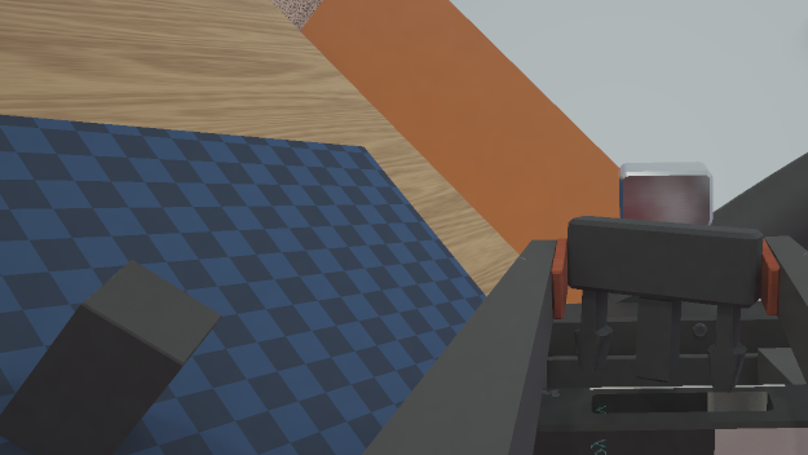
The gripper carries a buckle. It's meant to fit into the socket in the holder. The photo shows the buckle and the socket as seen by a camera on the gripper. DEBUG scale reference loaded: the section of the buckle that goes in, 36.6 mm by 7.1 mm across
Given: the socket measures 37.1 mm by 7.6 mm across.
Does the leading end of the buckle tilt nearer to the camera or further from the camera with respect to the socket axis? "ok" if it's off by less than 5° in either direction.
nearer
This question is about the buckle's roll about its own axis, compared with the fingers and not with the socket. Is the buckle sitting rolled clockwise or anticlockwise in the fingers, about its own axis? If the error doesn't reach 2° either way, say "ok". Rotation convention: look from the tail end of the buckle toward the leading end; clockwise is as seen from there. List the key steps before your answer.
Across its leading end, its midline runs from (584, 365) to (734, 388)
Square in the fingers, that would run from (578, 373) to (735, 379)
So it's rolled about 21° clockwise
Answer: clockwise
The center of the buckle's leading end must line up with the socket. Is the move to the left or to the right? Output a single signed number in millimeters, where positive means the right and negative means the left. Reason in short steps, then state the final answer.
Leading end at (656, 376), socket at (681, 402)
Gap along the axis ≈ 3.5 mm
Pushed straight in, it lands at (656, 391)
Its miss has a component of 24.8 px to the left
Scale that way ≈ 4.79 px/mm
Offset = 24.8 / 4.79 = 5.2 mm
Answer: 5.2
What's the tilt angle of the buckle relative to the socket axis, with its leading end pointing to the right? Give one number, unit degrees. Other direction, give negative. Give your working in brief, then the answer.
Leading end at (656, 376)
30 mm back along its center line: (663, 235)
If it were straight, that would be at (656, 241)
The difference has a component of 6.1 px to the right
At about 4.9 px/mm, that's 6.1 / 4.9 = 1.2 mm
Its tail end leans asin(1.2 / 30) = 2° that way, so its leading end points to the left
Answer: -2
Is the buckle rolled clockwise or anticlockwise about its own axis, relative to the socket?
clockwise
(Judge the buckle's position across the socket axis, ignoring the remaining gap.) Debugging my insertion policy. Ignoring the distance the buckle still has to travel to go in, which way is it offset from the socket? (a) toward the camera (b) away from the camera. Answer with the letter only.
b
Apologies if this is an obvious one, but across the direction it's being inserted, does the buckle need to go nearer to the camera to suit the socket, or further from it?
nearer
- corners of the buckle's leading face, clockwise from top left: (578, 369), (590, 361), (737, 383), (730, 393)
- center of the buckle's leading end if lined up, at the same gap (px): (681, 387)
